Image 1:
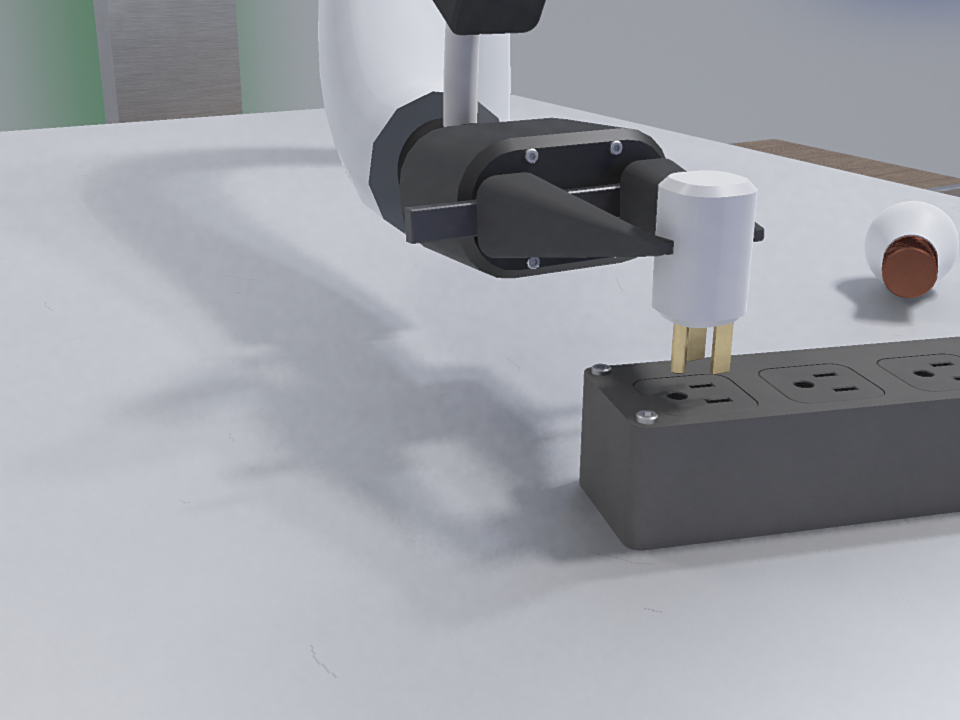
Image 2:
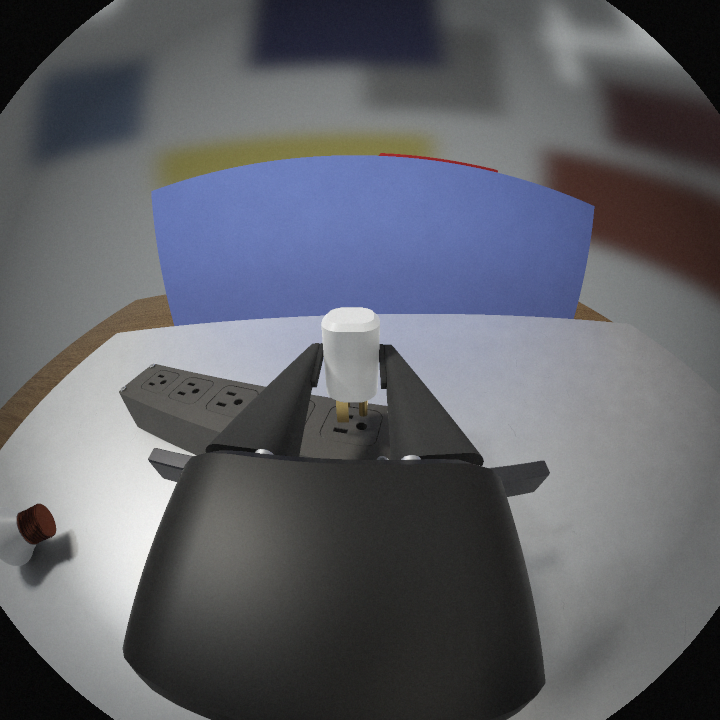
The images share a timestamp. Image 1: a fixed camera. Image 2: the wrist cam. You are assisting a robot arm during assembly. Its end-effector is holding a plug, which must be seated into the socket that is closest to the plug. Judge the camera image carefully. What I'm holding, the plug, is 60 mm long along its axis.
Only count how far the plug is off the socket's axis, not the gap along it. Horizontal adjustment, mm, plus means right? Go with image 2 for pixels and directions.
-0.8 mm
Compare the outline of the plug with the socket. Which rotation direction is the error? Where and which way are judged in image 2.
Counterclockwise
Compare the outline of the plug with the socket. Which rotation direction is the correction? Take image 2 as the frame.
Clockwise
